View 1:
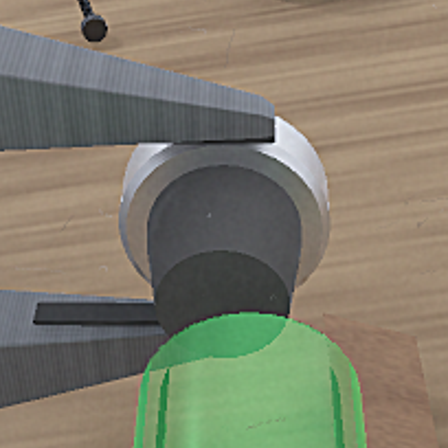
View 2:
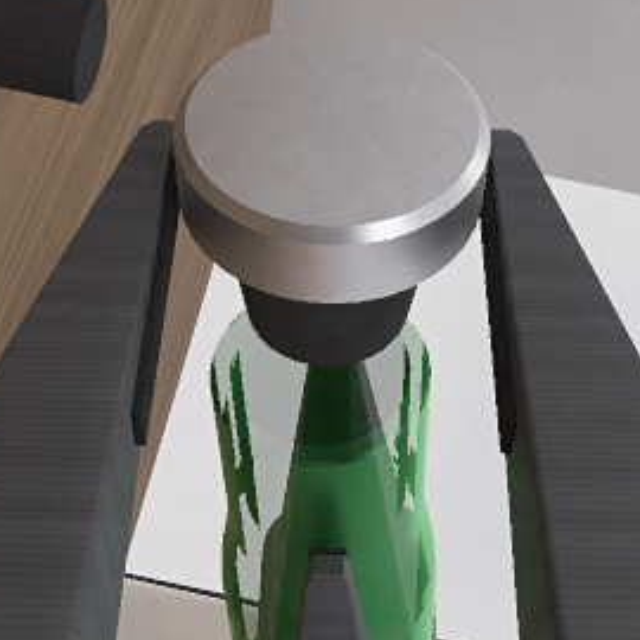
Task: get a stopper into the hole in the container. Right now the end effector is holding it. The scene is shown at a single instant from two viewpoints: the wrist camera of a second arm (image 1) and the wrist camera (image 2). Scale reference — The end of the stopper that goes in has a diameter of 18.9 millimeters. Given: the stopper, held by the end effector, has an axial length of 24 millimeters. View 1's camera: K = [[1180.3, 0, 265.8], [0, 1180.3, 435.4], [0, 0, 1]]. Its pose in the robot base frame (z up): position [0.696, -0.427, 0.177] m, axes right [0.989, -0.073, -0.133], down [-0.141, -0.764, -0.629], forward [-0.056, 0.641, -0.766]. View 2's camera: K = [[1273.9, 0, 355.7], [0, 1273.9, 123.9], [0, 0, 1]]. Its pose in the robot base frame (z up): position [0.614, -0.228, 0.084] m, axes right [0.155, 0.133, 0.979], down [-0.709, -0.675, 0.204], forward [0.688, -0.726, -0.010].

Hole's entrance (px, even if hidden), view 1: (250, 400)
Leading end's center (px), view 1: (222, 306)
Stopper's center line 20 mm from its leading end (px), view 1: (225, 209)
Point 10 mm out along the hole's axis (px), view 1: (250, 343)
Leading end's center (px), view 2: (327, 299)
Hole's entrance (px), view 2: (320, 367)
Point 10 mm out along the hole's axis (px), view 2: (317, 308)
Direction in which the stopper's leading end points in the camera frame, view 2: [-0.03, 0.73, 0.69]
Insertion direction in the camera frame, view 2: [0.01, 0.73, 0.69]
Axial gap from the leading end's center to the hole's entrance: 15.4 mm
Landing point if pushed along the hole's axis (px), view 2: (331, 392)
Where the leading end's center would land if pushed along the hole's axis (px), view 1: (220, 391)
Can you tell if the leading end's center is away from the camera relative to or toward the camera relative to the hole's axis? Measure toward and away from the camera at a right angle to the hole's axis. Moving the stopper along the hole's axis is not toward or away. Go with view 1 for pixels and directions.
Toward
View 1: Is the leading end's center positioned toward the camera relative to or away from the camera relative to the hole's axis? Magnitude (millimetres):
Toward, 1.1 mm
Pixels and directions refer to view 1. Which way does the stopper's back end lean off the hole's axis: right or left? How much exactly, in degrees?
Right, 0.1°
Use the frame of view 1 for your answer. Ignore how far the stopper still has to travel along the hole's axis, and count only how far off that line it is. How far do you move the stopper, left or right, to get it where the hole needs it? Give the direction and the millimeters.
3.2 mm right
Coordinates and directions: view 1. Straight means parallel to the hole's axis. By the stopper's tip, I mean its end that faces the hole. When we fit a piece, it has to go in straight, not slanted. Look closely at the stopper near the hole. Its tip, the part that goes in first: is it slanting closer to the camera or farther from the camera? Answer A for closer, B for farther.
B
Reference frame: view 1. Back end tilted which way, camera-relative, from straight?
Toward the camera.
